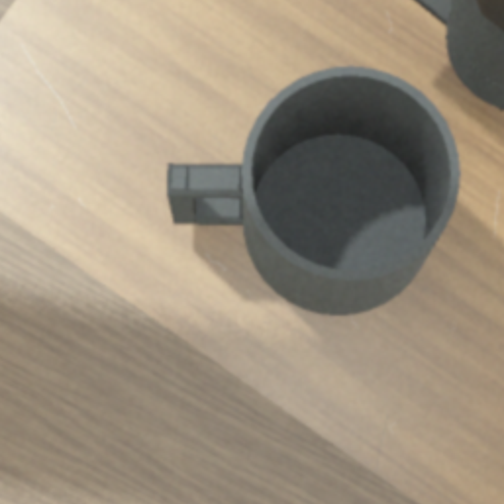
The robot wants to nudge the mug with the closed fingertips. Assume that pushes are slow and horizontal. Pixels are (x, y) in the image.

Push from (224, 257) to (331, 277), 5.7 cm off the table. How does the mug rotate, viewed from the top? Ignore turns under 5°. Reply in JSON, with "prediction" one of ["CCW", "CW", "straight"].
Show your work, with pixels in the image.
In the image, it goes mostly right.
The center of mass is at (327, 202). Projected to the push's height, it's at (329, 191).
The push's line passes below the center of mass.
Pushing right, below the center of mass, turns it counterclockwise.
Answer: {"prediction": "CCW"}
